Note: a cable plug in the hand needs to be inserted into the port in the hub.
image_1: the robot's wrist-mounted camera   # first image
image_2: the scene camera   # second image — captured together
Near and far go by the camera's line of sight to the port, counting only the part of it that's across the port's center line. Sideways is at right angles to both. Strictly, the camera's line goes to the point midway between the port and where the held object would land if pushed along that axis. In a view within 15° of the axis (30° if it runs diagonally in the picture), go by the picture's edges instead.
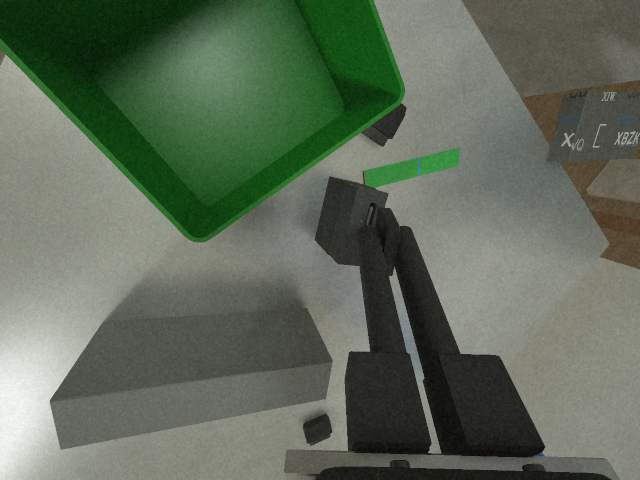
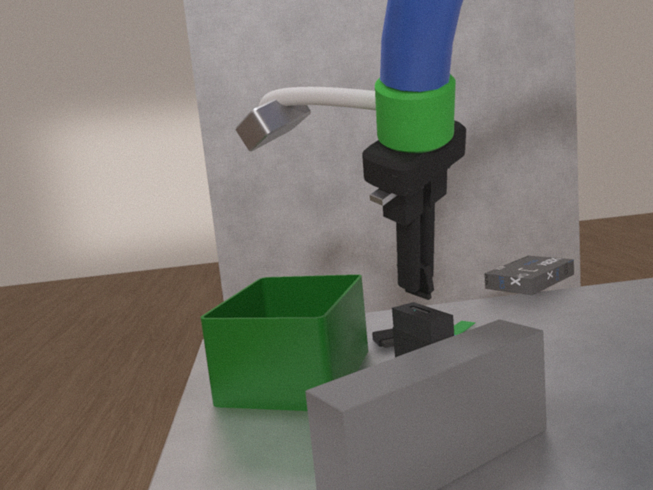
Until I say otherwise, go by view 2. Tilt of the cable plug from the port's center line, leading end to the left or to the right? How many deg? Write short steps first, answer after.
Leading end at [418, 294]
10 mm back along its center line: [416, 285]
If it were straight, that would be at [417, 283]
The difference has a component of 0.9 px to the left
At about 1.13 px/mm, that's 0.9 / 1.13 = 0.8 mm
Its rear end leans asin(0.8 / 10) = 5° that way, so its leading end points to the right
=> right, 5 deg
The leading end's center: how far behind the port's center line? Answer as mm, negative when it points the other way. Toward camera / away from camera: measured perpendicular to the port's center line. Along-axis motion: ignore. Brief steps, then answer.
View 2: leading end at [418, 294], port at [419, 309]
View 1: leading end at [379, 225], port at [368, 222]
Let g be the gap along the axis, d the offset away from view 2's camera, and s the offset to the right in view 2
s ≈ -0.5 mm
In view 2 it looks 13.1 mm out along the axis: 0.96 g + 0.29 d = 13.1
In view 1 it looks -1.5 mm across the axis (down is positive): -0.95 d + 0.31 s = -1.5
Solving: g = 13.2 mm, d = 1.4 mm
=> 1.4
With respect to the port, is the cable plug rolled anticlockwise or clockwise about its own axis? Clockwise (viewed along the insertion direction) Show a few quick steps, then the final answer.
Across its leading end, its midline runs from [406, 290] to [430, 299]
Matched to the port, that would run from [408, 288] to [428, 301]
So it's rolled about 14° anticlockwise
=> anticlockwise
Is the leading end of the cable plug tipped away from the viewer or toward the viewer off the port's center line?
away
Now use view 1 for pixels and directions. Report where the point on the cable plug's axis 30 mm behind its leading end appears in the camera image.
[388, 249]
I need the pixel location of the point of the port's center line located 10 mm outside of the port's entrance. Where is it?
[375, 226]
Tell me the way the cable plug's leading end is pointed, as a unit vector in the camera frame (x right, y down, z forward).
[0.02, -0.51, 0.86]
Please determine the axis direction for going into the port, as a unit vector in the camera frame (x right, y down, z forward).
[-0.31, -0.33, 0.89]
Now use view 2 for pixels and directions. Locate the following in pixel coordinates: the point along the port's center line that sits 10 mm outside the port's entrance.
[419, 298]
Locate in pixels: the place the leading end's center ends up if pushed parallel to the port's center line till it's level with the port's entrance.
[419, 308]
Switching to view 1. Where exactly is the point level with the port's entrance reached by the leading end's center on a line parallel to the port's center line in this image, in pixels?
[369, 220]
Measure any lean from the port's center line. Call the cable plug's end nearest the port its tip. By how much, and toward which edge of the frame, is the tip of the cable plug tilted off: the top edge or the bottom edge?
19° toward the top edge
